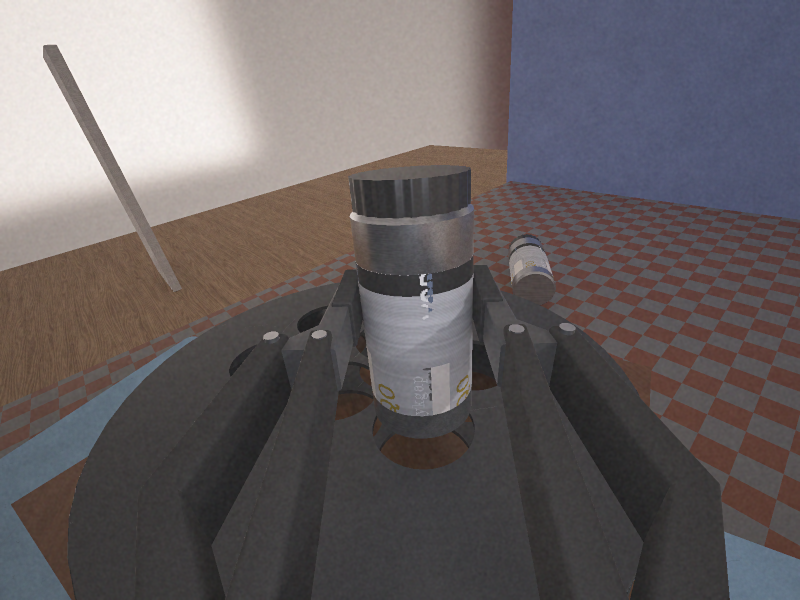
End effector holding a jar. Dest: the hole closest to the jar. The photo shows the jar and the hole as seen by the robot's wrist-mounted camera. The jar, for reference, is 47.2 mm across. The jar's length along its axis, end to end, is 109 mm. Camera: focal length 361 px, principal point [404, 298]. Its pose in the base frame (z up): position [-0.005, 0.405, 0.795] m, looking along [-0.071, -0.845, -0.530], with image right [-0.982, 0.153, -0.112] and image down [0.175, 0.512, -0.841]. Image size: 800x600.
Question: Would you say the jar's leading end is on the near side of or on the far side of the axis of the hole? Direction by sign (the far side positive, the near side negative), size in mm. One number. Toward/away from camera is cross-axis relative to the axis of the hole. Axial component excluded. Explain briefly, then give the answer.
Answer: Leading end at [422, 404], hole at [423, 425]
Gap along the axis ≈ 7.2 mm
Pushed straight in, it lands at [423, 415]
Its miss has a component of 9.6 px to the far side
Scale that way ≈ 1.52 px/mm
Offset = 9.6 / 1.52 = 6.3 mm
=> 6.3
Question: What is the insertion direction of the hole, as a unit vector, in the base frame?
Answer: [0.07, 0.08, -0.99]
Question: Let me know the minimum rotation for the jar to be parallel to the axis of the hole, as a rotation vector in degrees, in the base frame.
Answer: [-2, 0, 0]
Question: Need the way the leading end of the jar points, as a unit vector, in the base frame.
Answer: [0.06, 0.12, -0.99]
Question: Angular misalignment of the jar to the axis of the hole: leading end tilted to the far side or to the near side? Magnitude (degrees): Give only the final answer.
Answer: 2° to the near side
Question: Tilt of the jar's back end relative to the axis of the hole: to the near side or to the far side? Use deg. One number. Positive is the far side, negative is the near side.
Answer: 2
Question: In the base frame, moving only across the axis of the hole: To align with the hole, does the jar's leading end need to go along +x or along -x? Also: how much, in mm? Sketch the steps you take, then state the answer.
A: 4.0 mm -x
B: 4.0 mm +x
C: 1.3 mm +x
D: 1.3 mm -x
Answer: Move right ≈ -0.3 mm, along [-0.99, 0.16, -0.06]
Move to the far side ≈ -6.3 mm, along [-0.16, -0.98, -0.09]
x: -0.3 × -0.99 + -6.3 × -0.16 = 1.3 mm
=> C
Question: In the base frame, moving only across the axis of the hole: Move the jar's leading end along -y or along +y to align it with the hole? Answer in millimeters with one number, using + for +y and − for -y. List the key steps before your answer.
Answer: Move right ≈ -0.3 mm, along [-0.99, 0.16, -0.06]
Move to the far side ≈ -6.3 mm, along [-0.16, -0.98, -0.09]
y: -0.3 × 0.16 + -6.3 × -0.98 = 6.1 mm
=> 6.1
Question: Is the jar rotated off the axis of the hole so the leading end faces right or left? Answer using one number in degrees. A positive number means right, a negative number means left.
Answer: 1
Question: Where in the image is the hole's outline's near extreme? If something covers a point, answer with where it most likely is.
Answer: [425, 469]
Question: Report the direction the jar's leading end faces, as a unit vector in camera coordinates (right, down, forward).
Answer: [0.07, 0.91, 0.42]
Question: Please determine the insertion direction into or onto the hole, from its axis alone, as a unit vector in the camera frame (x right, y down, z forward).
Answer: [0.05, 0.89, 0.45]
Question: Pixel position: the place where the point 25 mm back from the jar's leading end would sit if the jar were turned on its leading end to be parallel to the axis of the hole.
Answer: [421, 363]
